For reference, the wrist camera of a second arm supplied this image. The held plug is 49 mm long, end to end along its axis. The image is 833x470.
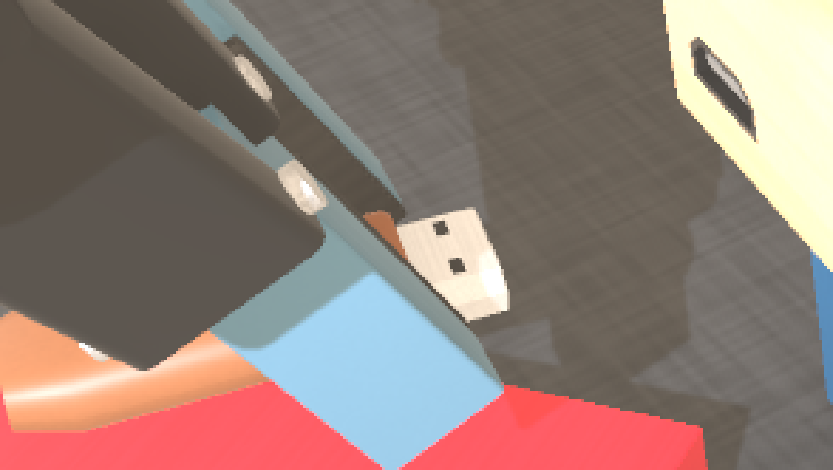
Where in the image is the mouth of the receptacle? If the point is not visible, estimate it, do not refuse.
(722, 83)

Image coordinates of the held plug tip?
(489, 251)

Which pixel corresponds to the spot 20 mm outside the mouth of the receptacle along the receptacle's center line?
(552, 143)

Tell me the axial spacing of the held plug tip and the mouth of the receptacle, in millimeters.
29

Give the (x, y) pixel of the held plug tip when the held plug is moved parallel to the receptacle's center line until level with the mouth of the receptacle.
(732, 161)

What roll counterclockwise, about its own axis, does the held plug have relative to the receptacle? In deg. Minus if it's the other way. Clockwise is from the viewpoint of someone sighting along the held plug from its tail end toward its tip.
-8.1

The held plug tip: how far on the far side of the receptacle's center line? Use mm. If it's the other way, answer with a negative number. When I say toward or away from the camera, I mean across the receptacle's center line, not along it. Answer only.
7

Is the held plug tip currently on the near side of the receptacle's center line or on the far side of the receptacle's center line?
Far side

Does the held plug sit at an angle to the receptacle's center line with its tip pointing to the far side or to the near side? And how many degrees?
0.6 degrees to the near side

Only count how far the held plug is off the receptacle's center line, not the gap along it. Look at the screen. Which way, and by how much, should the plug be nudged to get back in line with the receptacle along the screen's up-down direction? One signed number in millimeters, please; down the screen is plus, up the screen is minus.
-9 mm

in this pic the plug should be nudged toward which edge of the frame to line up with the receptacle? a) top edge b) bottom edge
a

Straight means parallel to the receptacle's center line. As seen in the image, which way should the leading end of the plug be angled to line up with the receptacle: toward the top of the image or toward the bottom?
top

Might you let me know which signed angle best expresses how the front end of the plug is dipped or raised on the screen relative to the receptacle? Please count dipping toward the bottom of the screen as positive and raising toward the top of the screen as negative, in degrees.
+6.0°

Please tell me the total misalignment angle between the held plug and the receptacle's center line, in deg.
6.0
